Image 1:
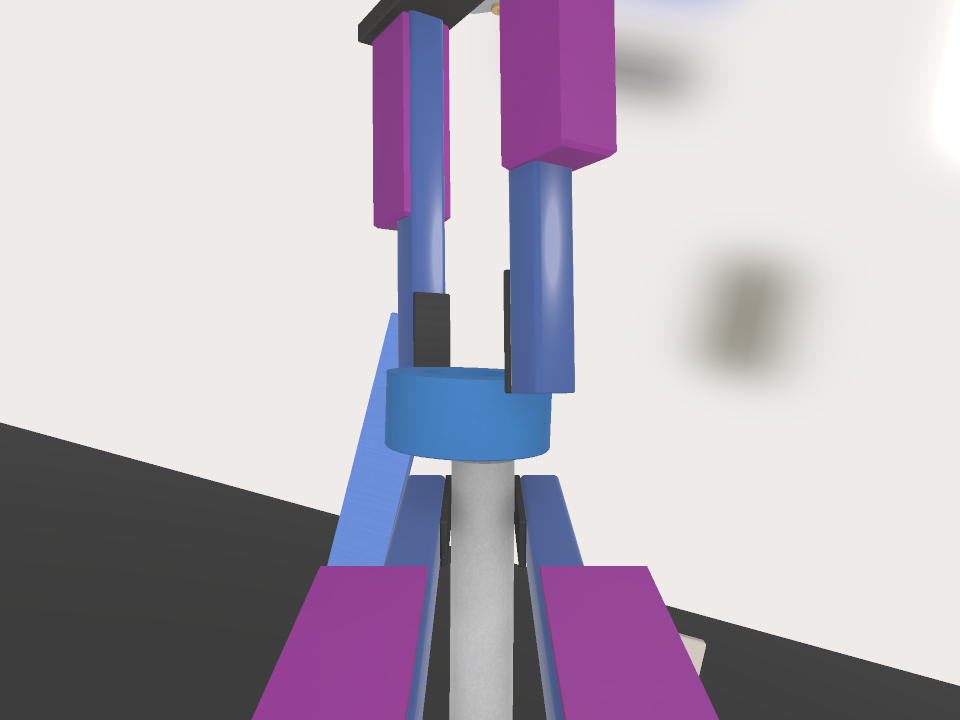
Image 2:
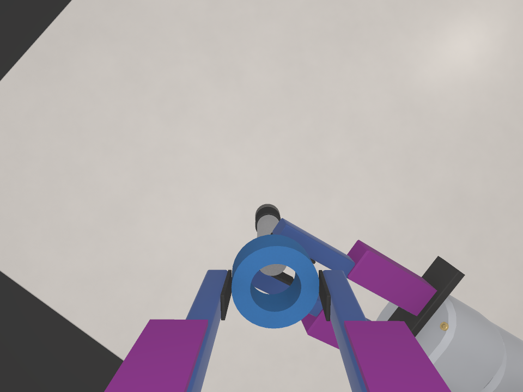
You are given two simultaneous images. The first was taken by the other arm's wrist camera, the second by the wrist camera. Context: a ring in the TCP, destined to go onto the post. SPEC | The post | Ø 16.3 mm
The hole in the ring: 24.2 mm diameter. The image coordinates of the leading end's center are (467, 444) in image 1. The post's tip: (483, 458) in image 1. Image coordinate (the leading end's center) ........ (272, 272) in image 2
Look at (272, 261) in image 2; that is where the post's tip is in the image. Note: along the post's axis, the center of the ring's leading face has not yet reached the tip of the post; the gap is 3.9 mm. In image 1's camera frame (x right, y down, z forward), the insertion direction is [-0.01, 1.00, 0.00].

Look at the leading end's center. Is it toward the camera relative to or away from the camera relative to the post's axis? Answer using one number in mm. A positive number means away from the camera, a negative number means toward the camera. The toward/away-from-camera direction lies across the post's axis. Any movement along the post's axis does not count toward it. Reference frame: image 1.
-3

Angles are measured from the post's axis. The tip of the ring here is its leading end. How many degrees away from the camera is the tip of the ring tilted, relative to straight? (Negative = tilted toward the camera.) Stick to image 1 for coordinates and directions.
3°

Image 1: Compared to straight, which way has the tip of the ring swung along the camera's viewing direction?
Away from the camera

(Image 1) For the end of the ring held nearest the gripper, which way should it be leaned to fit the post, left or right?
left

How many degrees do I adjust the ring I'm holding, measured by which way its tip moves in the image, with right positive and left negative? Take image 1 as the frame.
2°
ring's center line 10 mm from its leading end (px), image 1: (468, 405)
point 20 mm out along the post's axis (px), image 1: (483, 381)
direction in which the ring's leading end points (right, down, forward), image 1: [-0.04, 1.00, 0.05]
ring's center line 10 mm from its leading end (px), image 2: (274, 280)
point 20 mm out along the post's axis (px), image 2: (273, 276)
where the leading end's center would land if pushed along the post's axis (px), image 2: (271, 269)
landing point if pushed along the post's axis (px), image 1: (467, 460)
